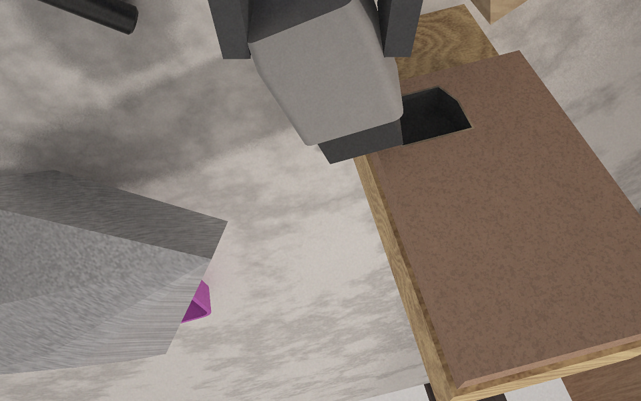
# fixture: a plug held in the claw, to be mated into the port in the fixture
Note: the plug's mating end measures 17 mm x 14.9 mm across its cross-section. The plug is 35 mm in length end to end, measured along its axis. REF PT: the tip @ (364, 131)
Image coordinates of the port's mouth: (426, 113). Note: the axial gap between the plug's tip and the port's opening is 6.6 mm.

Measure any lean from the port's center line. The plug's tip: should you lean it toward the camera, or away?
away

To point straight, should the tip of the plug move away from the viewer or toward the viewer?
away

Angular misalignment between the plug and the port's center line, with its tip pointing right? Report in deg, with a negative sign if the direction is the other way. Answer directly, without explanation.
17

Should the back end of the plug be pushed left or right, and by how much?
Right, 17°

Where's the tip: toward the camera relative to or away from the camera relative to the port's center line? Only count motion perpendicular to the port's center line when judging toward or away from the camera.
Toward

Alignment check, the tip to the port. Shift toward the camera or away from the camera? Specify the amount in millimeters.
Away, 11.6 mm

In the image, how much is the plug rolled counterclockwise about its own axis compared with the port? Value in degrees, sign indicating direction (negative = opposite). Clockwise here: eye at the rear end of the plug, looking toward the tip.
-13

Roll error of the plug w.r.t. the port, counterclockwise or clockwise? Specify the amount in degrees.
Clockwise, 13°
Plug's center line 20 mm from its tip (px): (331, 64)
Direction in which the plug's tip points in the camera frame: [0.40, 0.55, 0.73]
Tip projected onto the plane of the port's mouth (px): (365, 149)
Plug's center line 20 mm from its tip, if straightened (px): (361, 63)
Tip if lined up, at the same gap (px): (428, 95)
